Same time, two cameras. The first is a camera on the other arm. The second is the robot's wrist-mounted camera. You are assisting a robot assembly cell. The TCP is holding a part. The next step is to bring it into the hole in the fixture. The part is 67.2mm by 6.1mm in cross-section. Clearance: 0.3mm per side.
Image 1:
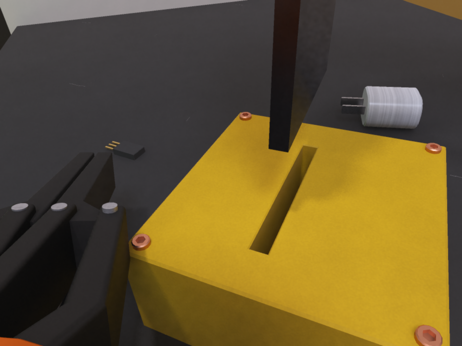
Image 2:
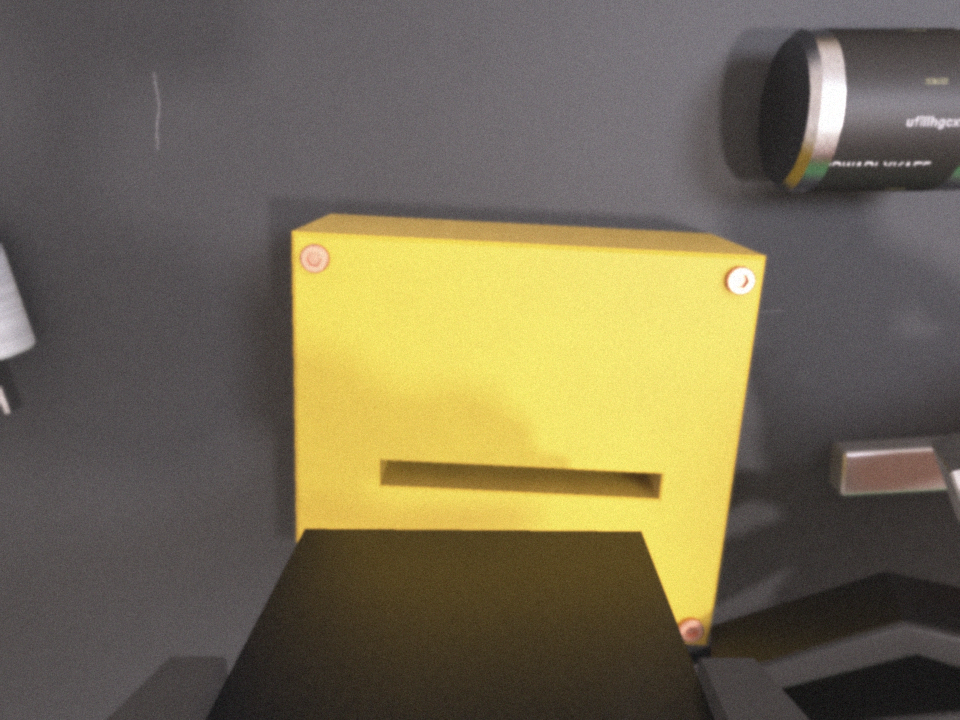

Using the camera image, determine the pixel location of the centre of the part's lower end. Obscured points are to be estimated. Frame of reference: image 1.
[302, 103]
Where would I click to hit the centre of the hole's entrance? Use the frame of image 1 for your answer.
[288, 189]
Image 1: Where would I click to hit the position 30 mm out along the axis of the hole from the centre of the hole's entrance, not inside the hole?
[292, 123]
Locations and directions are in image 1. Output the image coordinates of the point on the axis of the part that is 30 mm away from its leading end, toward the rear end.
[311, 16]
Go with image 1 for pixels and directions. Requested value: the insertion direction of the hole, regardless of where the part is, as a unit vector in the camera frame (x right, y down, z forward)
[0.05, 0.80, 0.60]
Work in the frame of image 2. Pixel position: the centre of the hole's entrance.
[520, 480]
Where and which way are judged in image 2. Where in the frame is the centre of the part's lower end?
[472, 543]
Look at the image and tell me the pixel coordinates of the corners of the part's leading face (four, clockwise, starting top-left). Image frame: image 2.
[305, 528], [641, 530], [639, 558], [306, 555]
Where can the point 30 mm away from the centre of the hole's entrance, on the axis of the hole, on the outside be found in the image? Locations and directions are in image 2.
[526, 540]
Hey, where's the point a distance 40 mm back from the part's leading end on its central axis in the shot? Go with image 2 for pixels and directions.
[464, 667]
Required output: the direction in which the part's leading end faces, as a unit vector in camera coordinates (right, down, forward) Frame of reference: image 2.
[0.02, -0.26, 0.97]
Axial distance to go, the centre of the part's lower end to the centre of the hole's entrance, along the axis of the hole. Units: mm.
32.6 mm
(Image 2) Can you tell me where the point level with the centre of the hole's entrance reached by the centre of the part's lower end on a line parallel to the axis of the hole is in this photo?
[475, 476]
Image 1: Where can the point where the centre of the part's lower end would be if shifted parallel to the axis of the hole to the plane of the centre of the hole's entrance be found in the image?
[297, 174]
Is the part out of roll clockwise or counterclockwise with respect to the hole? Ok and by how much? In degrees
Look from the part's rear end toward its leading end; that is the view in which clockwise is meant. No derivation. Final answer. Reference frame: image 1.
counterclockwise, 3 degrees
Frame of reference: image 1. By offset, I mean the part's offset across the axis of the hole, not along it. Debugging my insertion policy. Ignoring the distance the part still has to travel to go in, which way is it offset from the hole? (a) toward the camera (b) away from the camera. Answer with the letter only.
b
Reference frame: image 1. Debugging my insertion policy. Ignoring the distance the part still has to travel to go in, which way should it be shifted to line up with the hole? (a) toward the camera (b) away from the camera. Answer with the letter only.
a
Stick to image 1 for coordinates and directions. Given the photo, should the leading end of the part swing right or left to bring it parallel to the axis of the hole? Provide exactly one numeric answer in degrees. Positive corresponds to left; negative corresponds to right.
-1
